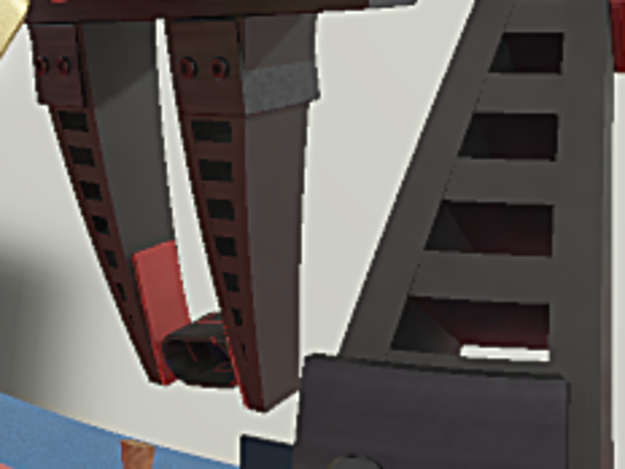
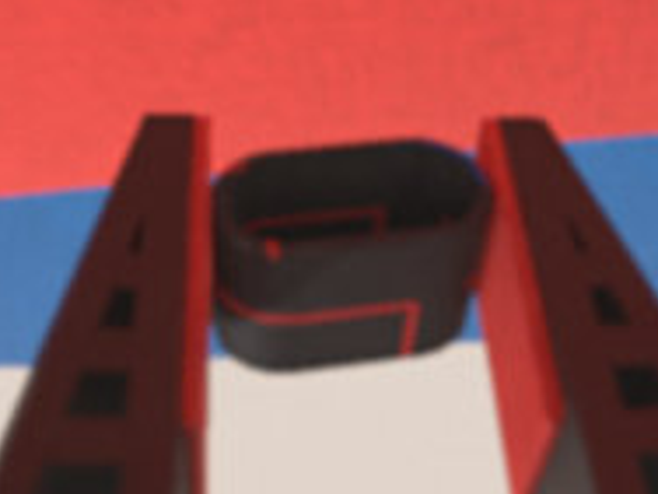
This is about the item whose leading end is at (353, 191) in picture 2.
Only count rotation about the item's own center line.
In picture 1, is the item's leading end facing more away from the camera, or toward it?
toward

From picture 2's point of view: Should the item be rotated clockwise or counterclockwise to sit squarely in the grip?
clockwise

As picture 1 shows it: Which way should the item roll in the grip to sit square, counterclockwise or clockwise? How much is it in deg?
9° clockwise

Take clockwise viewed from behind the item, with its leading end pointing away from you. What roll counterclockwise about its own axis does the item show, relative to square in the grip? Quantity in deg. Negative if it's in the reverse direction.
-9
